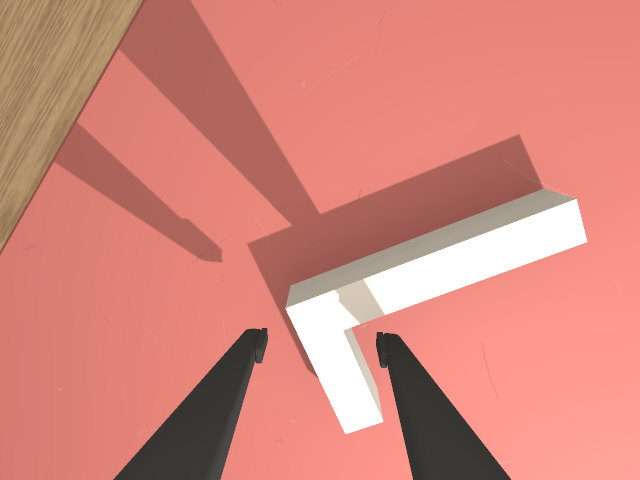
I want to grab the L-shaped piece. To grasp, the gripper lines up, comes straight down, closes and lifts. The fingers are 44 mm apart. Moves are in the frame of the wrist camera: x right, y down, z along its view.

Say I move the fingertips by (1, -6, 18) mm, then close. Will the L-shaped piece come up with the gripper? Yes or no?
Yes
